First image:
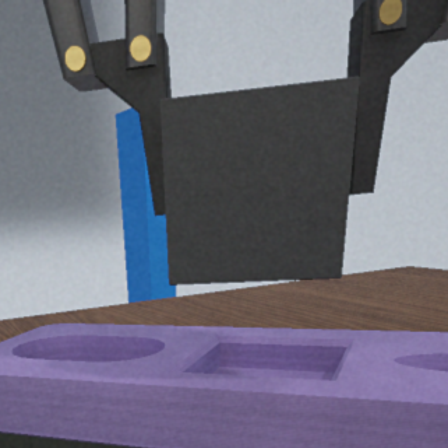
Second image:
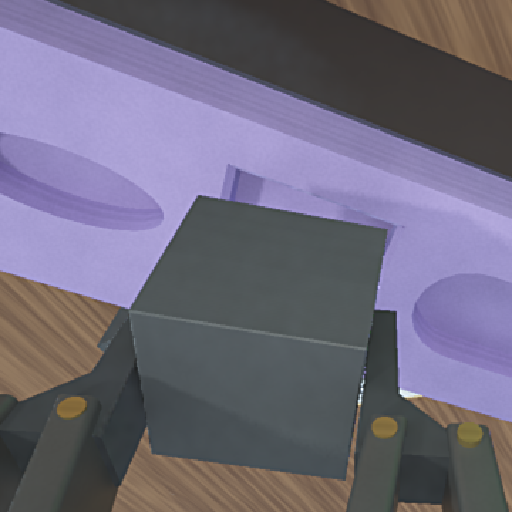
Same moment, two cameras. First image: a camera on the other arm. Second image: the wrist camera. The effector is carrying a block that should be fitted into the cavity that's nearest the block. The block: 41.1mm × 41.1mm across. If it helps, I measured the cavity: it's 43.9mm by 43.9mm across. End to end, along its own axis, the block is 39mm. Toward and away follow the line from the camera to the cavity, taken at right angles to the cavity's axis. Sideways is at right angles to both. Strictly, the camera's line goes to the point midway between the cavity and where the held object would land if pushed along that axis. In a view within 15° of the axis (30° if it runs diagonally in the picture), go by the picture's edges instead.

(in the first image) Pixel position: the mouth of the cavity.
(266, 354)
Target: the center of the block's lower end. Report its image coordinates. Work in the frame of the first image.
(256, 269)
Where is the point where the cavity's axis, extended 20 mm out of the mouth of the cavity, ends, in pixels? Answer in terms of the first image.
(269, 287)
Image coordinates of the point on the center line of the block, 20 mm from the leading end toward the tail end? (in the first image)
(258, 186)
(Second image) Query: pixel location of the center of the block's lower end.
(291, 283)
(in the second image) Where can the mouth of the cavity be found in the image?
(298, 262)
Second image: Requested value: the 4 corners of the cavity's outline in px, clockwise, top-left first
(234, 172), (396, 230), (350, 336), (208, 292)
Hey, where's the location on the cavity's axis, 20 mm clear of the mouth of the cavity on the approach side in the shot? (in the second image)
(281, 309)
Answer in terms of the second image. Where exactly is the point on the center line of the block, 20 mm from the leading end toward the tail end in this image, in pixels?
(271, 341)
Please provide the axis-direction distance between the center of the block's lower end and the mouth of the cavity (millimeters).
26.8
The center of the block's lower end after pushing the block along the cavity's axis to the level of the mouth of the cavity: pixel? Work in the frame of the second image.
(312, 219)
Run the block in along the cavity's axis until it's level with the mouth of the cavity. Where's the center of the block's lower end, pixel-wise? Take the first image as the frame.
(253, 368)
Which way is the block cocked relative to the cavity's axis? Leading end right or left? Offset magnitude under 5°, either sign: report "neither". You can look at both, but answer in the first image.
neither
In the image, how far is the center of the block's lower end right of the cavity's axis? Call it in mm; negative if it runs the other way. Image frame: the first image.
-3.7
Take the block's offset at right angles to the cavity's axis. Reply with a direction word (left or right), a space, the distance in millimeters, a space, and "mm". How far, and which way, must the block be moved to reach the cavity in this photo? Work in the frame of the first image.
right 3.7 mm
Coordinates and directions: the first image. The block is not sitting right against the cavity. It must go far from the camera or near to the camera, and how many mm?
Far from the camera, by 15.5 mm.
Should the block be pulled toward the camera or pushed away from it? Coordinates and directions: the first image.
pushed
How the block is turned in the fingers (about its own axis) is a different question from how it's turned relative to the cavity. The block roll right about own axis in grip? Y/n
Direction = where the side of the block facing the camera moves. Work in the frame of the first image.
No
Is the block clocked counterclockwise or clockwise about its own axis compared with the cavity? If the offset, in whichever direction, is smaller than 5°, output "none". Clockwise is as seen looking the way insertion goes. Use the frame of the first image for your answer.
Counterclockwise
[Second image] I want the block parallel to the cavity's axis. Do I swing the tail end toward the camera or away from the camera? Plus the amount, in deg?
1° away
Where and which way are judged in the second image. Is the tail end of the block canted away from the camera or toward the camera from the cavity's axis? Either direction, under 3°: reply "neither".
neither
